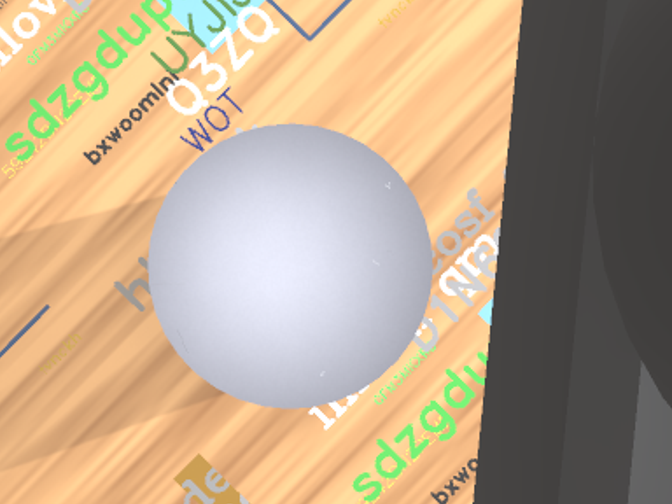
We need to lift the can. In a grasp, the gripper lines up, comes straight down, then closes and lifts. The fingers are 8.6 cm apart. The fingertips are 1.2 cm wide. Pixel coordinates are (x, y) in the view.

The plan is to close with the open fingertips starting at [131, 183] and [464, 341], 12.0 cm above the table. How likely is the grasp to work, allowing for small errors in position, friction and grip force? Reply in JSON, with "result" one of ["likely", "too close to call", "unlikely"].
{"result": "too close to call"}
